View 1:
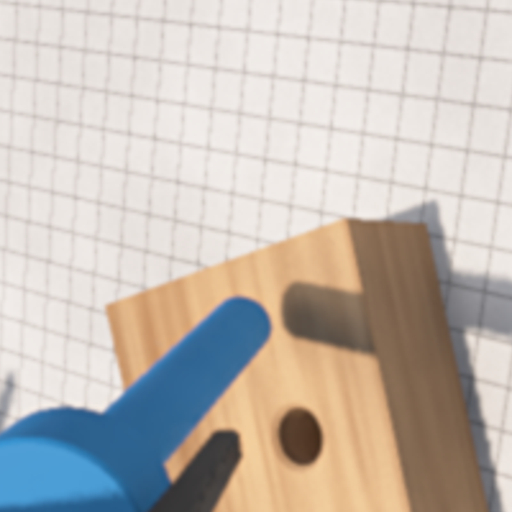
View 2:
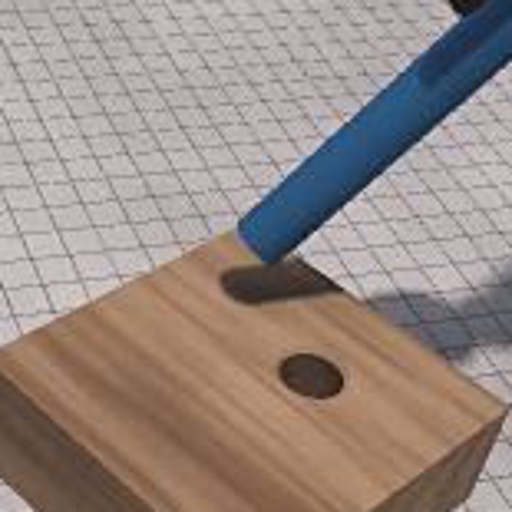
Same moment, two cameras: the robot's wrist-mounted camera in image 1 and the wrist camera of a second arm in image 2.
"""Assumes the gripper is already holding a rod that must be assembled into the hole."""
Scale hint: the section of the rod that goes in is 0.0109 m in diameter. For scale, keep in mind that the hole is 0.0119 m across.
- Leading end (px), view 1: (242, 324)
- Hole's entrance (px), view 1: (297, 437)
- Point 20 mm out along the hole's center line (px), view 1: (220, 450)
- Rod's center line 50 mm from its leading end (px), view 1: (149, 422)
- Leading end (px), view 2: (258, 241)
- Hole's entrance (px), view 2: (312, 372)
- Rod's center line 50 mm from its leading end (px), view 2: (466, 57)
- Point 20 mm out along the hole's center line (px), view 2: (339, 288)
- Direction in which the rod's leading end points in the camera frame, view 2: [-0.62, 0.60, 0.51]
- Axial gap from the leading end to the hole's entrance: 13.3 mm
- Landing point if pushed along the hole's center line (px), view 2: (244, 295)
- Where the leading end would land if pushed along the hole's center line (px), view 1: (293, 322)
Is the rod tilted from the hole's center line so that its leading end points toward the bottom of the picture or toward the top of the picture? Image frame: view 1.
Up
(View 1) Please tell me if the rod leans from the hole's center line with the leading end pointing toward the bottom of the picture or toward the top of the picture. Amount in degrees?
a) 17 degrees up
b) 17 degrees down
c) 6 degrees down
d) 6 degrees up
a
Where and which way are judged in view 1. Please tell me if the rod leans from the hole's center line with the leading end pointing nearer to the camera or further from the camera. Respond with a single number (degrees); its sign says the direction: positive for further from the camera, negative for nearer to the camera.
28
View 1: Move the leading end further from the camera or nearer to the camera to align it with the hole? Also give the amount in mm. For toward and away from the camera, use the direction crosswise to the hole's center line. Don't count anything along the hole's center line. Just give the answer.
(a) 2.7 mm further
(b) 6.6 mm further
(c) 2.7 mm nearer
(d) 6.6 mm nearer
a
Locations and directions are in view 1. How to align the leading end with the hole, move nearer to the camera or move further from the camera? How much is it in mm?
Further, 2.7 mm
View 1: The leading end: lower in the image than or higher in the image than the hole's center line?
Higher
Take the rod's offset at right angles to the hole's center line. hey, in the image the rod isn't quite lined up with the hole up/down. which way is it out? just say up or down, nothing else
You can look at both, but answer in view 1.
up
